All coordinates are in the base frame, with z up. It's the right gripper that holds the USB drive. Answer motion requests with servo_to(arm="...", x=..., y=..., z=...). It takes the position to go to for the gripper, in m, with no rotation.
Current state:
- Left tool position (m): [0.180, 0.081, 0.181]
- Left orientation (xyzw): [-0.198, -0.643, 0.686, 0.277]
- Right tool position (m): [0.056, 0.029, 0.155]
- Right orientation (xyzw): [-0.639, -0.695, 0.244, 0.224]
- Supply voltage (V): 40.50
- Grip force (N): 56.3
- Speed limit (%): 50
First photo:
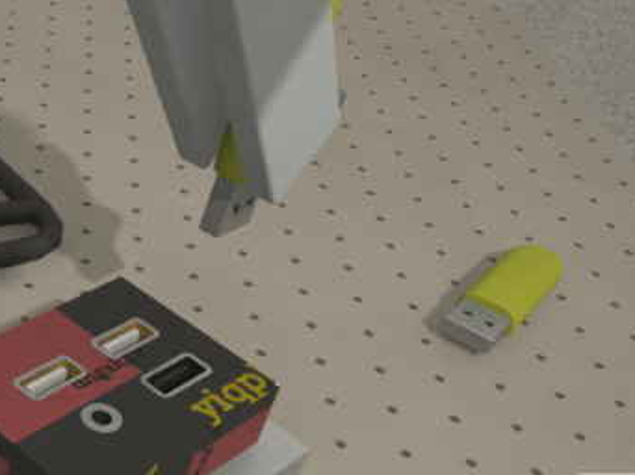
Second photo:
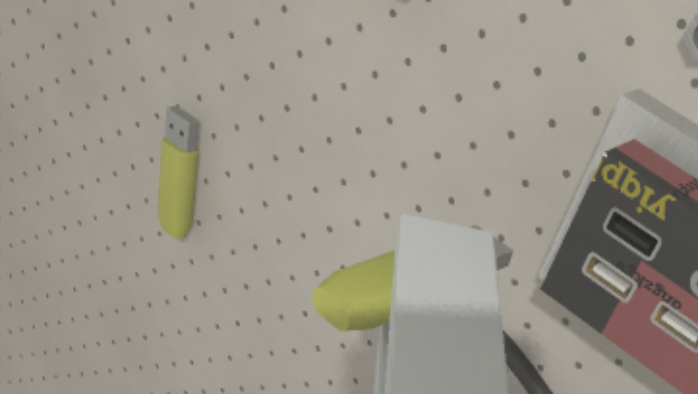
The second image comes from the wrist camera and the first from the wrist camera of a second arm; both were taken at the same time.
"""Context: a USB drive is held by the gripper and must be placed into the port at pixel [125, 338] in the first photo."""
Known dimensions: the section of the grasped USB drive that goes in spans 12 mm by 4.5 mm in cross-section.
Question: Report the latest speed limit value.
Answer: 50%

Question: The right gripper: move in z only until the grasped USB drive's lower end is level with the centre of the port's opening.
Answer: servo_to(arm="right", x=0.056, y=0.029, z=0.138)
